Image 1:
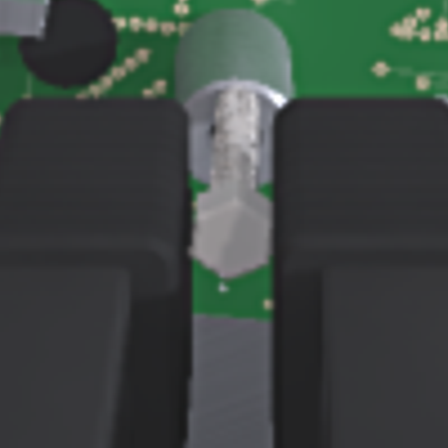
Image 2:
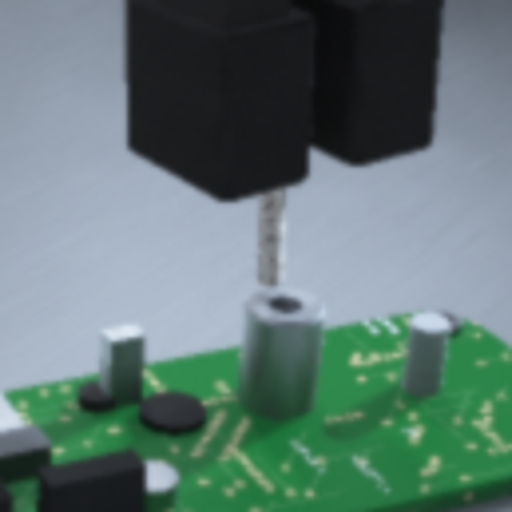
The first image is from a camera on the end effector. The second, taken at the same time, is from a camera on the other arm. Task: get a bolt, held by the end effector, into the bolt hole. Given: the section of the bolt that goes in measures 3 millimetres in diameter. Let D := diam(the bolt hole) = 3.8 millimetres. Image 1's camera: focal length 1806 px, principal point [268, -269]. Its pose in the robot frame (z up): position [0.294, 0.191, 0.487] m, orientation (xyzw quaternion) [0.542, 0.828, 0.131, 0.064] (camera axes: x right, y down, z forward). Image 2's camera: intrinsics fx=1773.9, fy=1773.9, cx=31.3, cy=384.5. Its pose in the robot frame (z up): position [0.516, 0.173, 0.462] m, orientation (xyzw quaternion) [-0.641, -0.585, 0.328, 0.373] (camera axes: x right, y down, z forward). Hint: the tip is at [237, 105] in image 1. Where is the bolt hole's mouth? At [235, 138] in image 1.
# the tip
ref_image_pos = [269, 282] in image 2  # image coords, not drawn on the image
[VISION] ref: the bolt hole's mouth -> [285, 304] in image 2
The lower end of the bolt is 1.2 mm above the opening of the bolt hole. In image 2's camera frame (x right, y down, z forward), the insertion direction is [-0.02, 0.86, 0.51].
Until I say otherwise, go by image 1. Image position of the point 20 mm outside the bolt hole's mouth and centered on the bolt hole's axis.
[240, 306]
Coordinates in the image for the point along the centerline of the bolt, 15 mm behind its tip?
[233, 214]
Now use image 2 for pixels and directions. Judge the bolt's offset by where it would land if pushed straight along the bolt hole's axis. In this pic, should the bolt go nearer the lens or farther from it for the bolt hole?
Nearer
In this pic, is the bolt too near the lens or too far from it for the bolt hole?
Too far
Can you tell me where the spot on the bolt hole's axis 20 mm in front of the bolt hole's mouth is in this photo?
[302, 130]
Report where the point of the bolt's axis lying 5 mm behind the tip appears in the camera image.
[271, 240]
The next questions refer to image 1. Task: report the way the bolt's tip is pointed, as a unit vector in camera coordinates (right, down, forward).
[0.00, -0.24, 0.97]
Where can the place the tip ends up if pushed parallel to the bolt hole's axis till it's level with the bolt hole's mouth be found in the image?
[237, 97]
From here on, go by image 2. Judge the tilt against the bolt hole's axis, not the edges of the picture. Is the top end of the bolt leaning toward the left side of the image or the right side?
Left side
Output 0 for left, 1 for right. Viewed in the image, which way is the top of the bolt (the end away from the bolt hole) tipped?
0
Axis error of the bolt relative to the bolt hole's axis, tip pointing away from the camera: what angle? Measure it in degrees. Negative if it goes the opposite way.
-1
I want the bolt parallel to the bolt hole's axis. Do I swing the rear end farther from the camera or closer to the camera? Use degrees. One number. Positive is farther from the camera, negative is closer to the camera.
-1
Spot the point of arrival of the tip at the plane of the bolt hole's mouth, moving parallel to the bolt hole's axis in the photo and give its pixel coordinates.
[268, 292]
